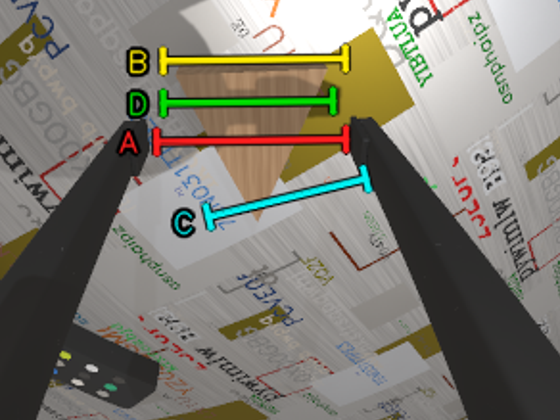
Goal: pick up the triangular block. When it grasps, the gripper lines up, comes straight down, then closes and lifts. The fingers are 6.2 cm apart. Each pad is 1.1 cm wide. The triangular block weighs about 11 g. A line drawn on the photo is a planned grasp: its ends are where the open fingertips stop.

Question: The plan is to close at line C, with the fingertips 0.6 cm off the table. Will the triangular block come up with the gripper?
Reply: Yes
